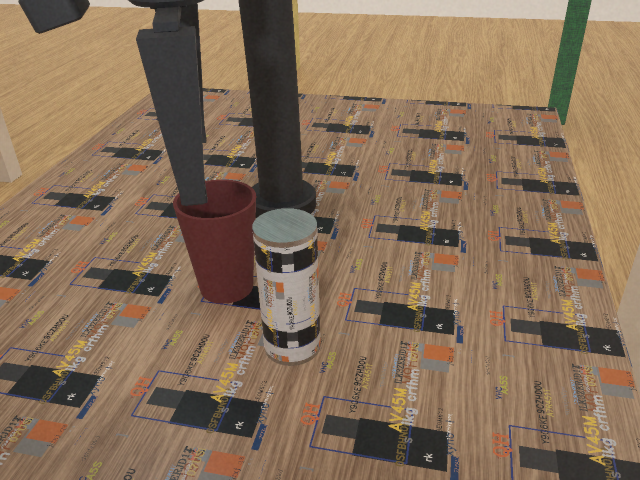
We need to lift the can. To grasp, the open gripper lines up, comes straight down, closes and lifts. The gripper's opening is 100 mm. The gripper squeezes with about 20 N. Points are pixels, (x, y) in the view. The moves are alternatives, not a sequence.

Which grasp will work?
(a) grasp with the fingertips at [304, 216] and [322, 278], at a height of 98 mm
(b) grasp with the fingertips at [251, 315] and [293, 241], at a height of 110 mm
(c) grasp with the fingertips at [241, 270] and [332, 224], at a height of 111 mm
(c)

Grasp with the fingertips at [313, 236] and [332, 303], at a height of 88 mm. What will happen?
It slips out as the fingers close.

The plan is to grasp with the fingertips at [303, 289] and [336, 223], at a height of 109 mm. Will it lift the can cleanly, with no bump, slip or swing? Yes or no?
No

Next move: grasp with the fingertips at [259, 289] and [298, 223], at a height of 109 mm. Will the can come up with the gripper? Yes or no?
Yes

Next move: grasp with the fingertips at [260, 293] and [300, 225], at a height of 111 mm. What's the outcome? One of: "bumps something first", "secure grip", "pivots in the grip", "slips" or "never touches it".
secure grip

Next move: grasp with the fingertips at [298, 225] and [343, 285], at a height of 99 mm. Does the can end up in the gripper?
No

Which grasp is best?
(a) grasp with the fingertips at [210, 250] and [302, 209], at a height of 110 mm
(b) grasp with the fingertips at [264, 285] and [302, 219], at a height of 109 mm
(b)
